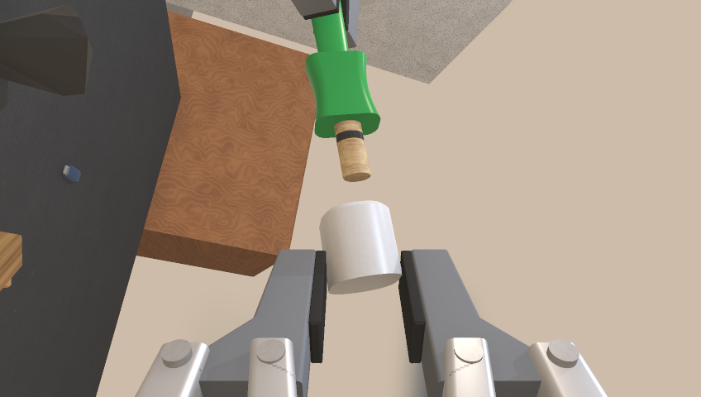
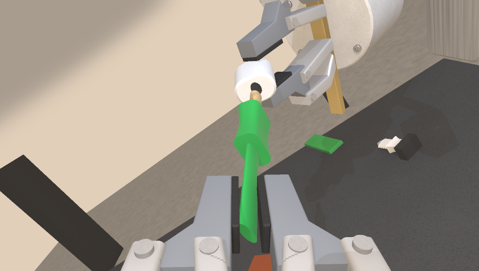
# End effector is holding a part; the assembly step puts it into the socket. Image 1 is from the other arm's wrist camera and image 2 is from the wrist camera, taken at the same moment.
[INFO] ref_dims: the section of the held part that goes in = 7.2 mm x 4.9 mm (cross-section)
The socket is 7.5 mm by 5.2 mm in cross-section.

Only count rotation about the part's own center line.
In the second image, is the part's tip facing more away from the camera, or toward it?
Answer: Away
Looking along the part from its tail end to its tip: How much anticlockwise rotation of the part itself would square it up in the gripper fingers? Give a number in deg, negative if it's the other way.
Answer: -26
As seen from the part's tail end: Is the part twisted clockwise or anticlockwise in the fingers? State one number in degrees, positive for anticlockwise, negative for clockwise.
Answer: +26
